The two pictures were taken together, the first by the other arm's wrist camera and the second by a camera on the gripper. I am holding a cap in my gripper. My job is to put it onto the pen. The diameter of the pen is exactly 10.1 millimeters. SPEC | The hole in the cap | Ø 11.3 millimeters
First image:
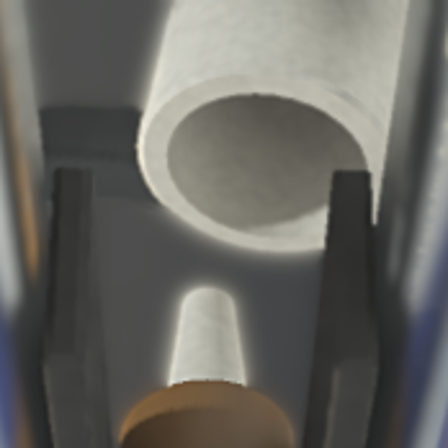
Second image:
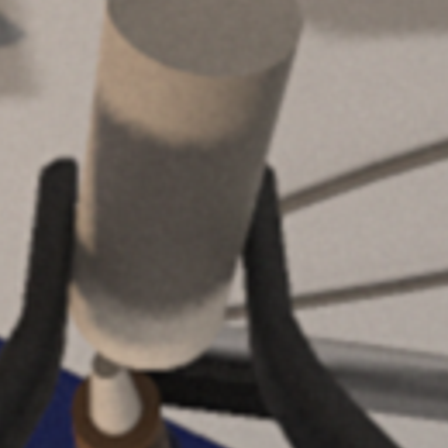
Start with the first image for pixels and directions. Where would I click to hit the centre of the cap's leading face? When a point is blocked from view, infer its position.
[266, 169]
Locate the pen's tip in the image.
[208, 306]
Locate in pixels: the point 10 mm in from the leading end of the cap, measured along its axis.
[291, 39]
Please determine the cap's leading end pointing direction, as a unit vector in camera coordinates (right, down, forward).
[-0.17, 0.87, -0.46]
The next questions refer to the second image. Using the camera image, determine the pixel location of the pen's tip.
[107, 363]
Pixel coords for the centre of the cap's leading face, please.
[146, 298]
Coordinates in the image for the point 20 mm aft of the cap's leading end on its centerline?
[175, 151]
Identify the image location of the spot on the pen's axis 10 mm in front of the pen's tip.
[97, 314]
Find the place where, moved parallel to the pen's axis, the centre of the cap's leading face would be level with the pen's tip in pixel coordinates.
[150, 332]
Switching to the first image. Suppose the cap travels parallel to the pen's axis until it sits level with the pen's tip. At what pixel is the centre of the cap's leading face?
[268, 250]
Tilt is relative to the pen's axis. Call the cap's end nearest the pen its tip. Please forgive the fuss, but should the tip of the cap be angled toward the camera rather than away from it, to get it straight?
Yes
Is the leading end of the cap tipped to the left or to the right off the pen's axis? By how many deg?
9° left
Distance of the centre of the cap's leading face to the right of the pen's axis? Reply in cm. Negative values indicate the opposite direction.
0.33
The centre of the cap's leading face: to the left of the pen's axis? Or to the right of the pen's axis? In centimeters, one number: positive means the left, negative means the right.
-0.33
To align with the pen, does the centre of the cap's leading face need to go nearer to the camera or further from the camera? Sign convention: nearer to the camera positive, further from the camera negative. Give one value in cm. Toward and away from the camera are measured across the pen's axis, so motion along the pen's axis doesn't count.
-0.38
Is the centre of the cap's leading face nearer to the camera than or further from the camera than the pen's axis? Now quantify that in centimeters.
0.38 cm nearer
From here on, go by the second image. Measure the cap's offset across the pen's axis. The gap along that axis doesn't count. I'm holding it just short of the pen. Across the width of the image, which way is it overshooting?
To the right.
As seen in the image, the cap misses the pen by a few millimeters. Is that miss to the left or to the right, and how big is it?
To the right, 4.5 mm
